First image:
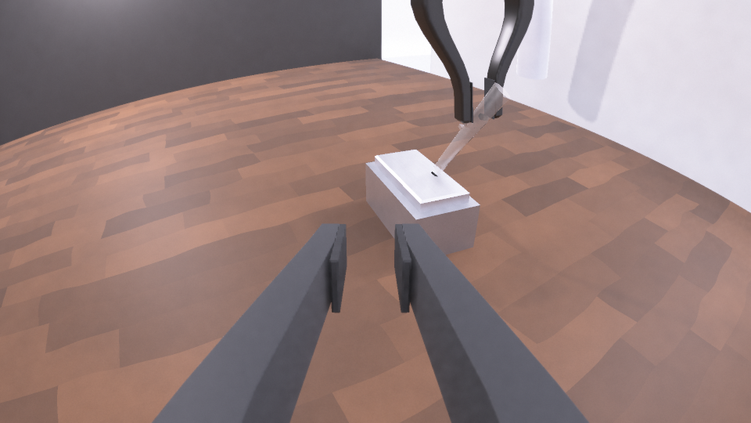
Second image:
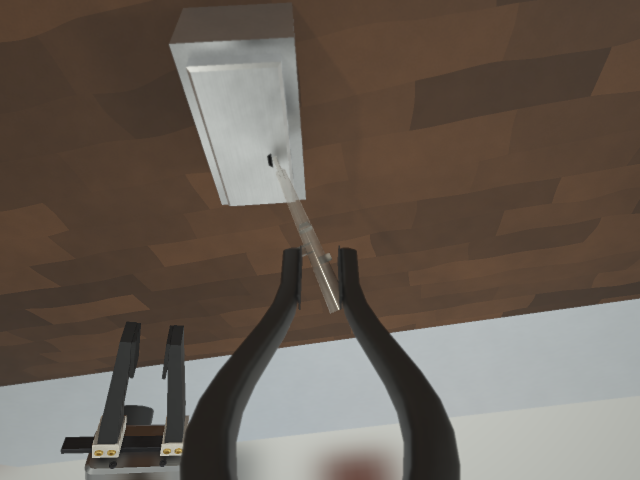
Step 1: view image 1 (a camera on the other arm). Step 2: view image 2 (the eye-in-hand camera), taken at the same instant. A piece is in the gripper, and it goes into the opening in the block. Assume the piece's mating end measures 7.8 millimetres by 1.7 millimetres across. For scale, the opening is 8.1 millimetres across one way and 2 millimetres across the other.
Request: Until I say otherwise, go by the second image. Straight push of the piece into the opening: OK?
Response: Not yet. Swing the piece's back end 22° to the left and 23° nearer to the camera, pivoting on its tip. Roll it 7° clockwise, as seen from its back end. Shift the piece 0.23 cm to the left and 0.22 cm further from the camera. Then slide it straight in.
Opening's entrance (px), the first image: (434, 174)
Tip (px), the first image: (436, 169)
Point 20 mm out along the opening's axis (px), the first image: (436, 145)
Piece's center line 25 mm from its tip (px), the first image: (457, 143)
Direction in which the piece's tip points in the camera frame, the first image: [-0.45, 0.58, 0.68]
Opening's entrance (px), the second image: (270, 160)
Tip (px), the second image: (275, 160)
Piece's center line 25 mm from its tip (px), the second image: (296, 210)
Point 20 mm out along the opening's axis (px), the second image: (269, 192)
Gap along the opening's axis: 0.20 cm
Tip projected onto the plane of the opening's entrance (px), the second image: (275, 157)
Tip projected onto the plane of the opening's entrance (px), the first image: (436, 172)
